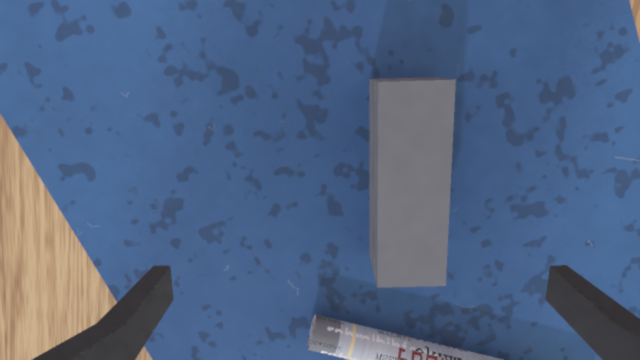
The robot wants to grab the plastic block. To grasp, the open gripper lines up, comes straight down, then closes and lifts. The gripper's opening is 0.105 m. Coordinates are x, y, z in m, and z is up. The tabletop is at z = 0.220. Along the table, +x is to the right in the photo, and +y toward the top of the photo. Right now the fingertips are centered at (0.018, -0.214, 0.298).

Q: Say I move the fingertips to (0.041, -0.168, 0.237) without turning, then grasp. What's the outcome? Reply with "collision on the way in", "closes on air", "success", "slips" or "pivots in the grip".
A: success
